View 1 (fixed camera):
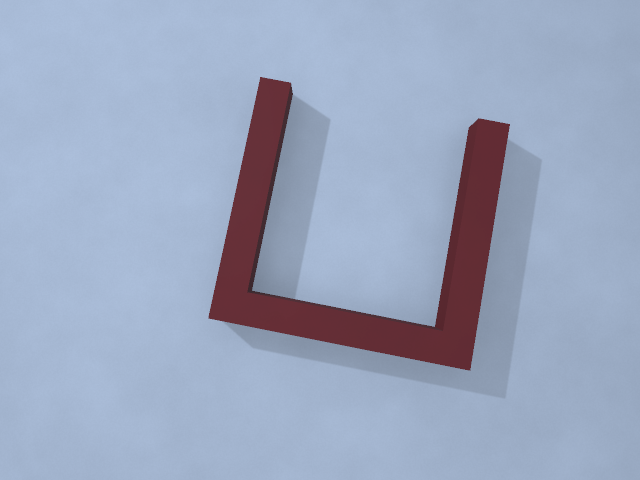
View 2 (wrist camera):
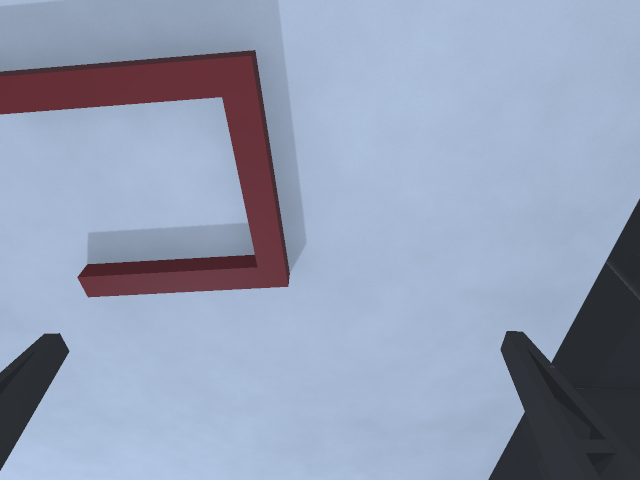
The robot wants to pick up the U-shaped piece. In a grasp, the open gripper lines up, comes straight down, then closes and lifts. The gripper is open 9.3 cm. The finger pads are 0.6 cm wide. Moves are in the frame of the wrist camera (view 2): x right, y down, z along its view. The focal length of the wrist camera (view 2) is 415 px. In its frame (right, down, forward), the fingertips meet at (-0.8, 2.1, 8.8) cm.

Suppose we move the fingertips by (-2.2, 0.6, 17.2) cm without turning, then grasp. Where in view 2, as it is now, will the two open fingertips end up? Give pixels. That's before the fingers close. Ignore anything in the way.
(198, 285) and (346, 284)

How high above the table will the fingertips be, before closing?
0.4 cm

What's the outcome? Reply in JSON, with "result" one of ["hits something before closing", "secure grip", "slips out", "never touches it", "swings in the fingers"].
{"result": "hits something before closing"}

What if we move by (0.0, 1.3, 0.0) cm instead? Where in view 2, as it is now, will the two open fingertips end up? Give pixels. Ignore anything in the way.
(66, 403) and (505, 402)

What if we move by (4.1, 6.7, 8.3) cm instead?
(286, 455) and (512, 455)

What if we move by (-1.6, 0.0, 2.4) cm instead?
(61, 320) and (404, 318)

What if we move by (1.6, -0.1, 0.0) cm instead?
(141, 337) and (581, 335)

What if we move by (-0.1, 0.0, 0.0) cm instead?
(60, 342) and (499, 340)
